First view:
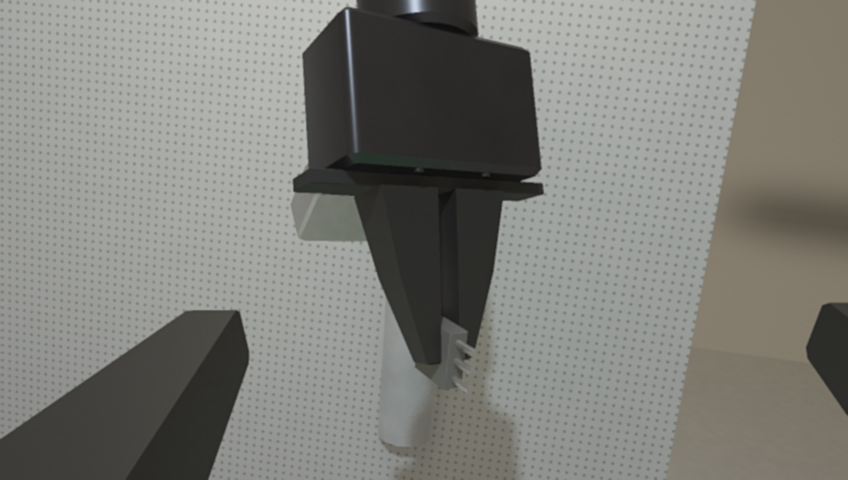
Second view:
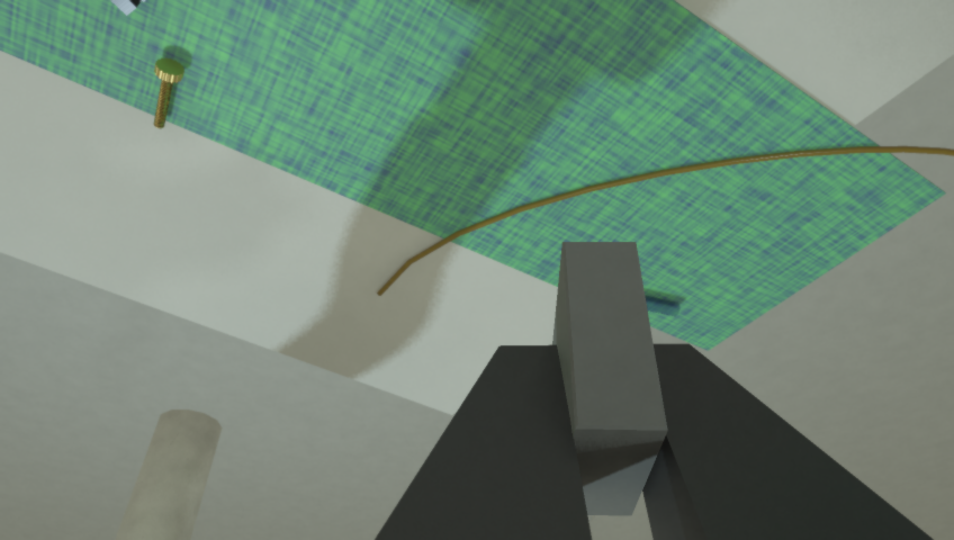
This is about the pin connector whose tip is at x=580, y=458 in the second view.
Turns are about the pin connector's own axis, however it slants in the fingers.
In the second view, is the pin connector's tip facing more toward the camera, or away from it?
away

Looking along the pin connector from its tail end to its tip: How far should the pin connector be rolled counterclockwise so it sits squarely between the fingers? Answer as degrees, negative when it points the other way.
+2
